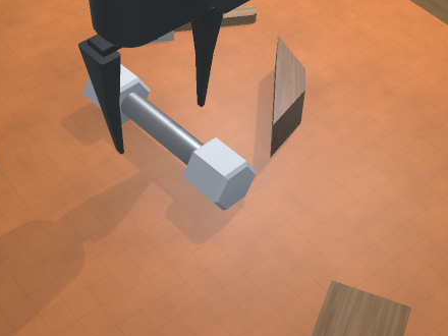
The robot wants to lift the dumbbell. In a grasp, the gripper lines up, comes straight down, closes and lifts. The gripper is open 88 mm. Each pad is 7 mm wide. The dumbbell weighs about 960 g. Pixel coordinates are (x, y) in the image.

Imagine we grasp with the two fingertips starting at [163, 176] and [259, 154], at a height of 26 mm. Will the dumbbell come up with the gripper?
No
